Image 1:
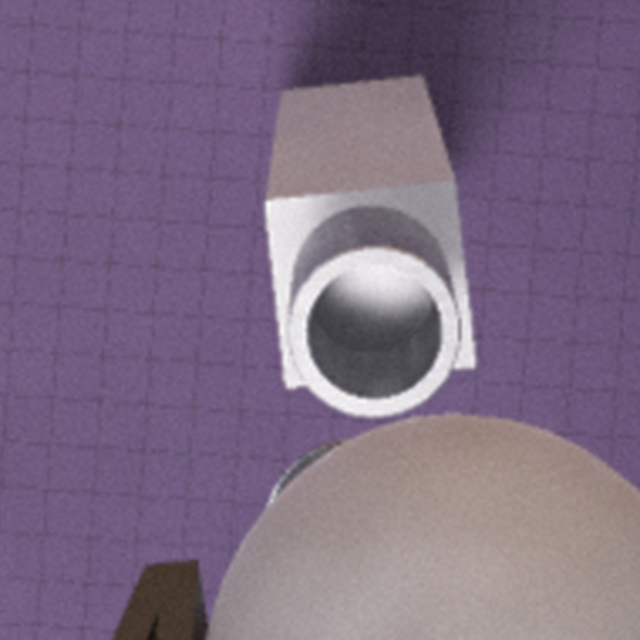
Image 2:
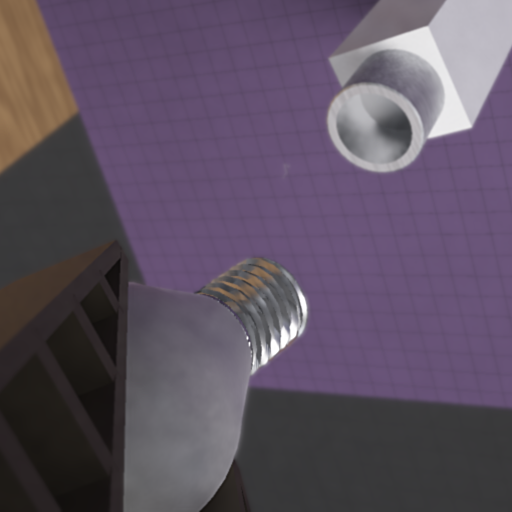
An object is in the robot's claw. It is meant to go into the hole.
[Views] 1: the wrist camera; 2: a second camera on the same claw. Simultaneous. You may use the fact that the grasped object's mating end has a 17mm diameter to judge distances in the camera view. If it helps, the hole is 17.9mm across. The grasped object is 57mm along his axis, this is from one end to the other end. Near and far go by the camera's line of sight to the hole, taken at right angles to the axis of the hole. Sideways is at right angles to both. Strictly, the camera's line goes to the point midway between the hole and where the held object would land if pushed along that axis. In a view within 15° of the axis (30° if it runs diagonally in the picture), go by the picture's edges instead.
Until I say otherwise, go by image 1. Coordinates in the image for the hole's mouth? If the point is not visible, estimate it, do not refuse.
(374, 332)
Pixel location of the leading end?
(346, 527)
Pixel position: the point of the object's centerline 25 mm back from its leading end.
(414, 623)
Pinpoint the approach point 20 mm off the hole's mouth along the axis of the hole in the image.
(379, 392)
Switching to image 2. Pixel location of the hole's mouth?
(373, 129)
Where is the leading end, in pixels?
(271, 298)
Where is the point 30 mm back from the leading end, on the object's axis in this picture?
(156, 380)
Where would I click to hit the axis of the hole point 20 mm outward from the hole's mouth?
(343, 173)
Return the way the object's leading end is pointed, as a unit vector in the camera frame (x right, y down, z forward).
[0.61, -0.28, 0.74]
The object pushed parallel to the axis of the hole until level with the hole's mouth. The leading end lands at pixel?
(371, 146)
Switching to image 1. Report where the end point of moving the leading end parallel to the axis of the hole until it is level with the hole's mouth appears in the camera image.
(341, 318)
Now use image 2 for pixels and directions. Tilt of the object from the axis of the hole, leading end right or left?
Right
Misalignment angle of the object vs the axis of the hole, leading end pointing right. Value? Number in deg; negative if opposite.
15
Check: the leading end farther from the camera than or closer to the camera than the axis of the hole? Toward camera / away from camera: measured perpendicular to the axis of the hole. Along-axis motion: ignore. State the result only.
Farther
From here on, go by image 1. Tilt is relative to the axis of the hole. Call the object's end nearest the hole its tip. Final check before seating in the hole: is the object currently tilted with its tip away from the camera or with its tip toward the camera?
It is tilted with its tip 9° away from the camera.
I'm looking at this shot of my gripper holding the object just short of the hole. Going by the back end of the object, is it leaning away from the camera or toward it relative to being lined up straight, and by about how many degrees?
Toward the camera, 9°
